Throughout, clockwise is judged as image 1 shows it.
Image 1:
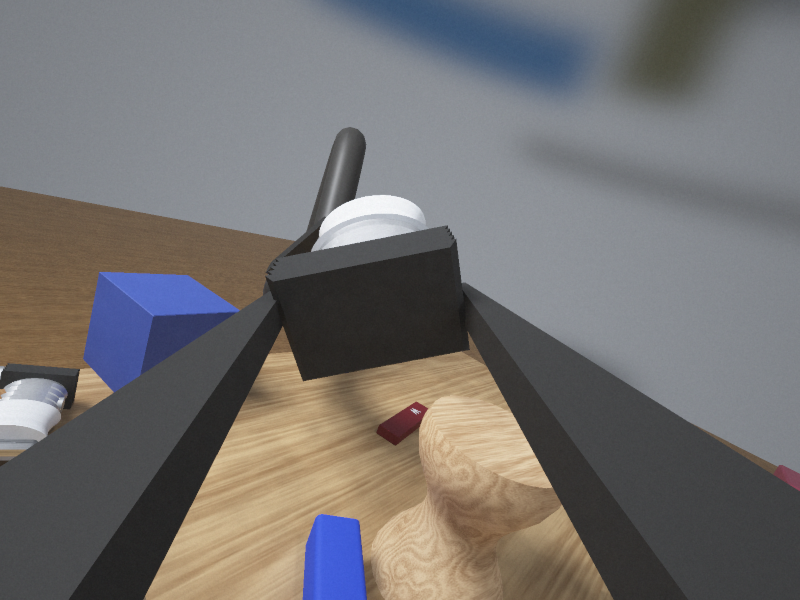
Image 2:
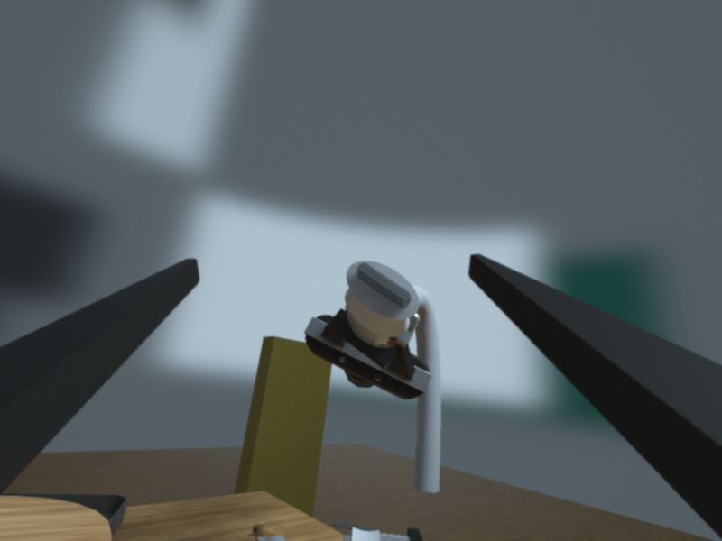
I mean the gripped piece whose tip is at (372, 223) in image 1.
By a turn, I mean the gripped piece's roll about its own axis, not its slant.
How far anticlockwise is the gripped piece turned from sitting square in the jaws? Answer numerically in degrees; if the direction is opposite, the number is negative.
11
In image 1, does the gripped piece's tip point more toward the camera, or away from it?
away
